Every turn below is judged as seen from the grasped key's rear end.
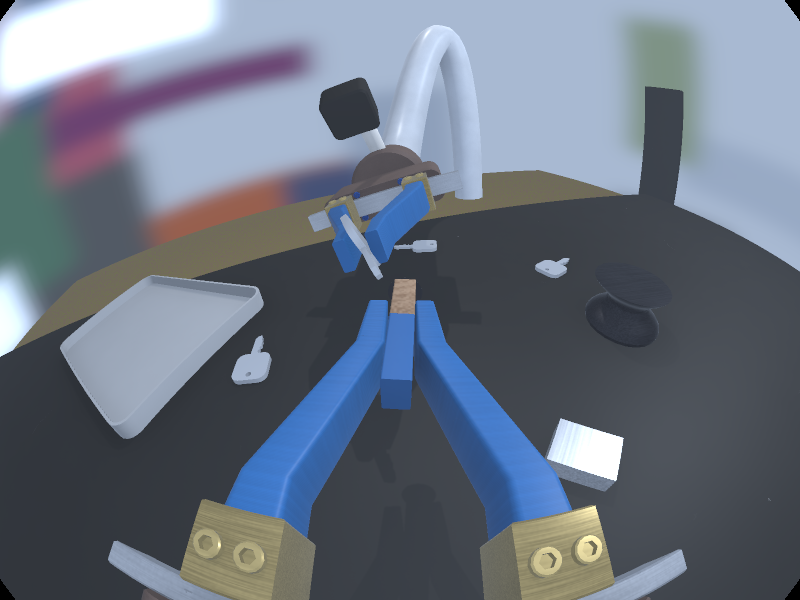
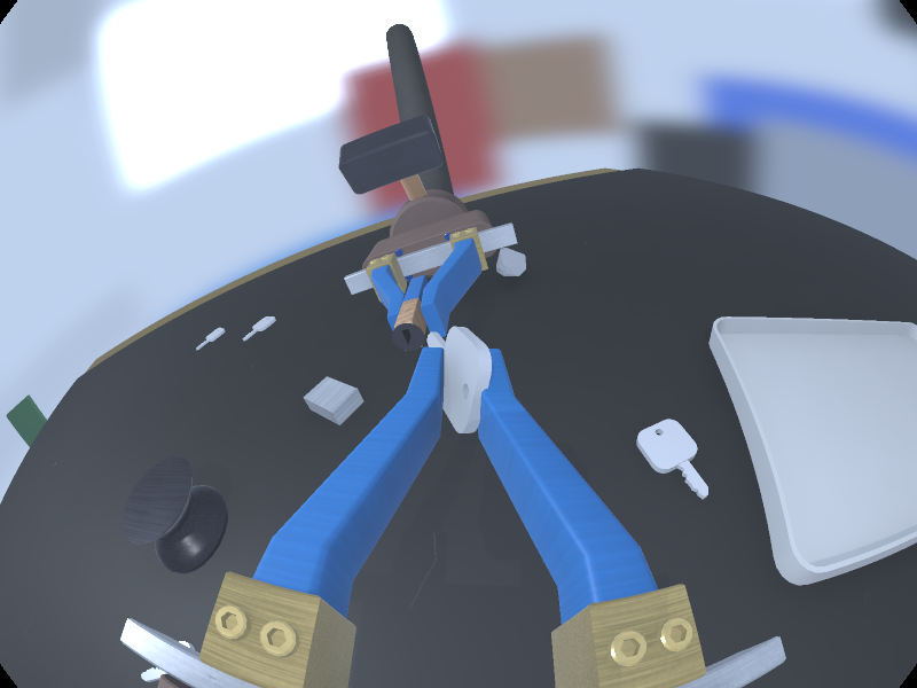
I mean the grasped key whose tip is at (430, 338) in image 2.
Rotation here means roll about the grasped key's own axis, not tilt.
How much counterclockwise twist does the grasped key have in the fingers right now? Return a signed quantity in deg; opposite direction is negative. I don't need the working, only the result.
-10
